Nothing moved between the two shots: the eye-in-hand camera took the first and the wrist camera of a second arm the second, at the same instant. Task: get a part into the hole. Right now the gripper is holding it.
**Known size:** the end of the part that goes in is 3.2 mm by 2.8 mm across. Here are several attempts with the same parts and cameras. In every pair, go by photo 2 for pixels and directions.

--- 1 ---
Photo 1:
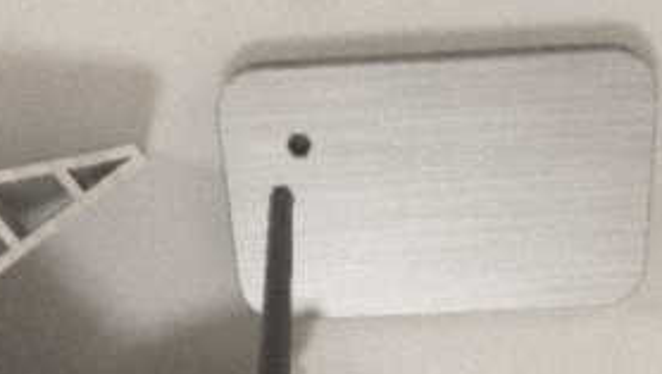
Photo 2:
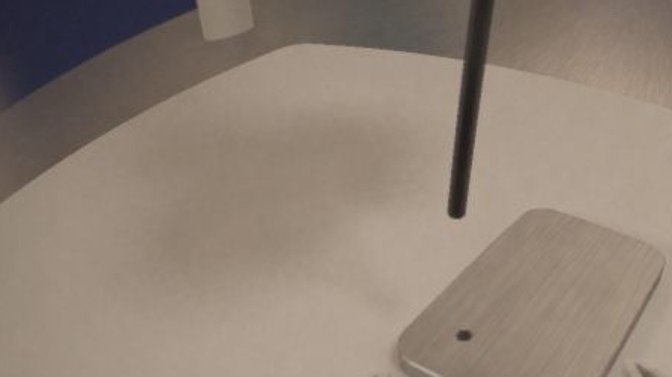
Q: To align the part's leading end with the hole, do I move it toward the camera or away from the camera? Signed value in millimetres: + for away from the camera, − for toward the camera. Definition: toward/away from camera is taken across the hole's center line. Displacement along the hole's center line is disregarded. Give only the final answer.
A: -0.9
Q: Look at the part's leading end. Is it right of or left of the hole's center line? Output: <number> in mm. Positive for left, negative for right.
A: 0.9

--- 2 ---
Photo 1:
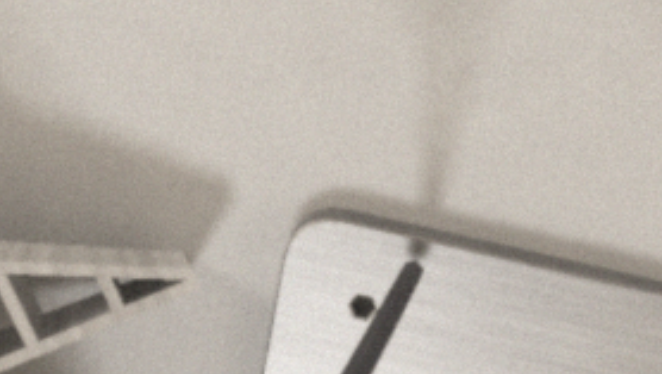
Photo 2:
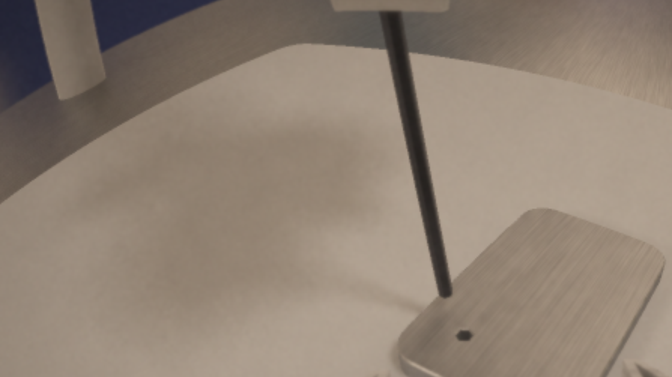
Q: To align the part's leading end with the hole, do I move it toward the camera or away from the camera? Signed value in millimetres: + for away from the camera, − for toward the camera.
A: -9.3
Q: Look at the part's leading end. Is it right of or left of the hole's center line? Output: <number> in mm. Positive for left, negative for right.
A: 3.5
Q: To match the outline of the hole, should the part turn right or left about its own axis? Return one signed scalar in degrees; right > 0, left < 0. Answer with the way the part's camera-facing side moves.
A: -22.9

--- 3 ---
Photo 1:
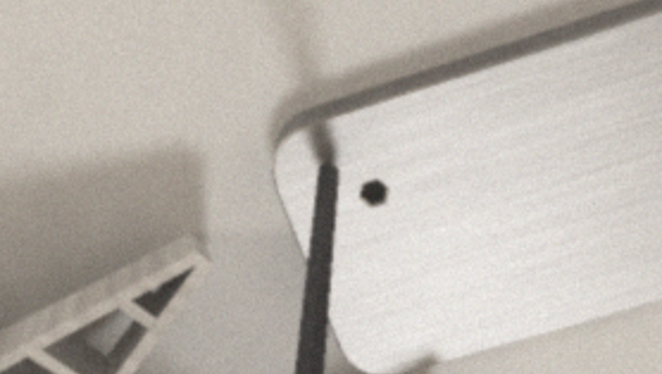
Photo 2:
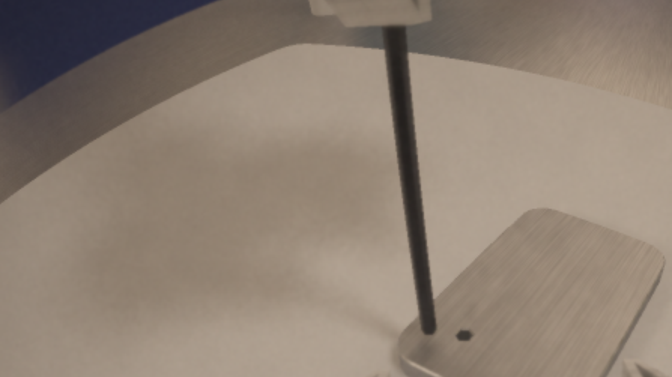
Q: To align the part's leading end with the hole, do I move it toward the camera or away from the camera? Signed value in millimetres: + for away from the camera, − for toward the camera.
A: 0.4
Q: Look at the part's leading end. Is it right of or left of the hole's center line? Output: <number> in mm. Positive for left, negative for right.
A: 7.2
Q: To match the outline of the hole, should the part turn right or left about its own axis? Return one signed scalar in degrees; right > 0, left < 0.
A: -2.8

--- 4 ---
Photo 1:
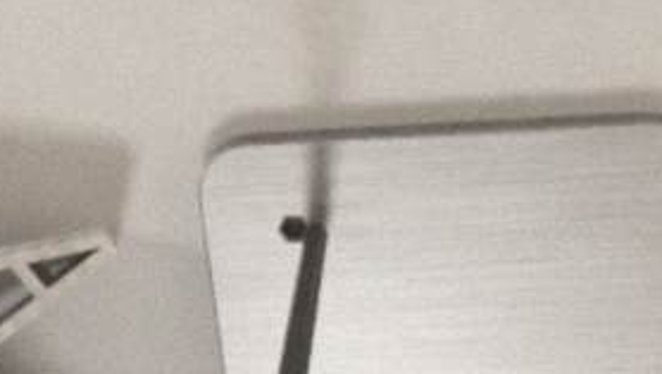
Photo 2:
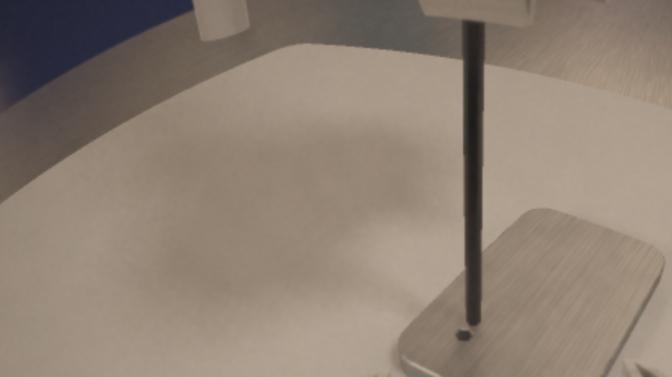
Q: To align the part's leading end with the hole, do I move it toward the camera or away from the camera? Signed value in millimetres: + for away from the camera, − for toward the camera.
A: -2.5
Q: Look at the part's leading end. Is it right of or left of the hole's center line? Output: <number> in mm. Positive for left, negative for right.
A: -2.0
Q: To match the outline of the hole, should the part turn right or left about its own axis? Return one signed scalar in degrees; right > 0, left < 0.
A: 0.0

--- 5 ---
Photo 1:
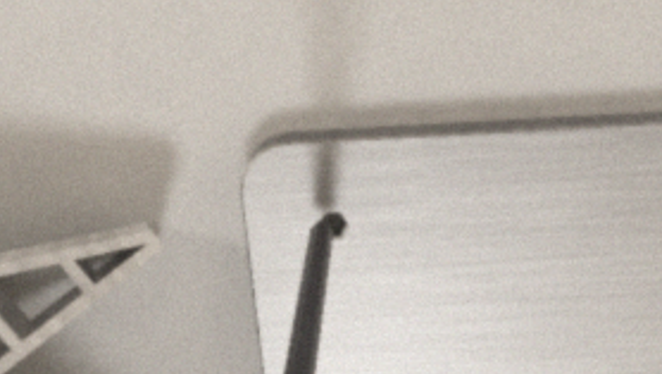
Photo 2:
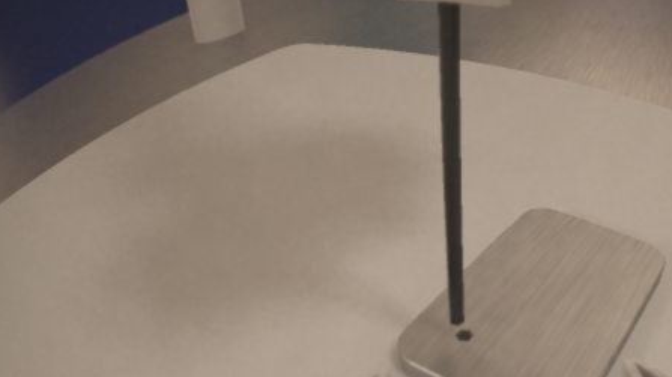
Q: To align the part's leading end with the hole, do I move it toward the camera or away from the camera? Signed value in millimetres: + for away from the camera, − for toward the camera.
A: 0.6
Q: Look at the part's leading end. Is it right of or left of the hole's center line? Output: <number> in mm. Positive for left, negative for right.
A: 1.4
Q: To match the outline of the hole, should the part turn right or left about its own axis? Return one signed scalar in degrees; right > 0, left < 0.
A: 16.9

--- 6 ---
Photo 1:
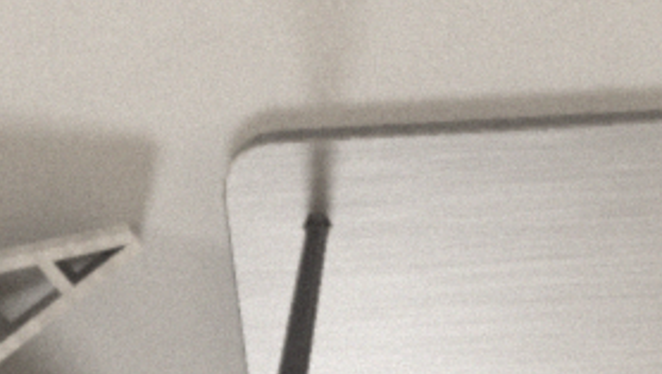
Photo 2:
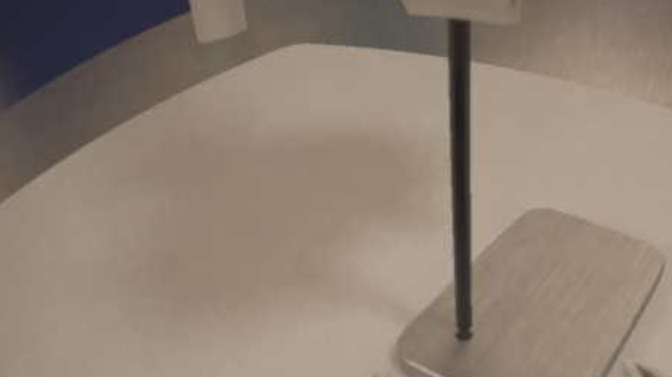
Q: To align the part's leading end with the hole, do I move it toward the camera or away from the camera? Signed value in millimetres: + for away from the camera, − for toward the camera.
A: 0.0
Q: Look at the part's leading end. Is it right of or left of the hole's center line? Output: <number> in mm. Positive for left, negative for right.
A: 0.0
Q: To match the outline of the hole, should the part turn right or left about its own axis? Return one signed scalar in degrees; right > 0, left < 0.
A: 0.0
